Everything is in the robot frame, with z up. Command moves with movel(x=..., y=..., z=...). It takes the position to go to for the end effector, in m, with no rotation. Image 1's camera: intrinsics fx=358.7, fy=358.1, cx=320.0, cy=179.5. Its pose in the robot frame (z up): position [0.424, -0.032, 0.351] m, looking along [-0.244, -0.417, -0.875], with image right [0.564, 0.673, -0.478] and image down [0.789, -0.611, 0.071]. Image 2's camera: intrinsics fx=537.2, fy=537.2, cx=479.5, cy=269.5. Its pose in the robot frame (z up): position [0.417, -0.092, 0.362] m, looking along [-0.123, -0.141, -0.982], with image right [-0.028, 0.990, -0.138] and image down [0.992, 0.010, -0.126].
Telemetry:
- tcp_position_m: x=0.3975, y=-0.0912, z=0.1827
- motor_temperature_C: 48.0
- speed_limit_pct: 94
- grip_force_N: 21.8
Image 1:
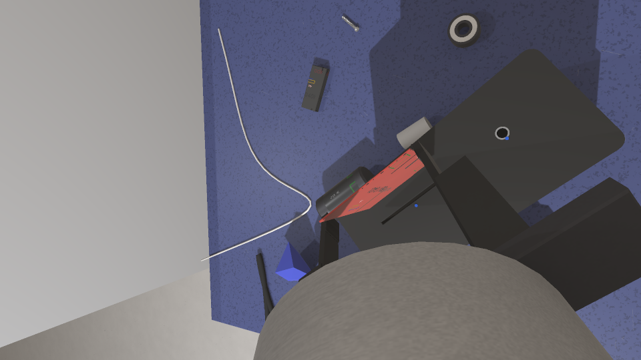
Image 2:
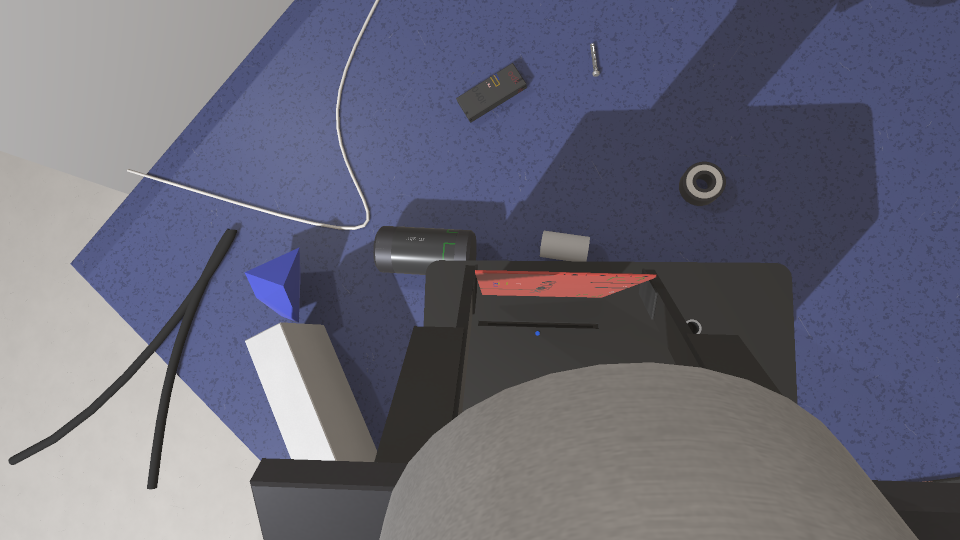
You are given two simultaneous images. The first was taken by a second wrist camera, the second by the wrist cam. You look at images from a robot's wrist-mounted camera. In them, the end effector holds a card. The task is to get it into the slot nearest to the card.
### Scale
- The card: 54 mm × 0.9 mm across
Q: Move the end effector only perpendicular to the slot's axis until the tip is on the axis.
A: movel(x=0.4106, y=-0.0928, z=0.1827)
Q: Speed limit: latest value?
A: 94%
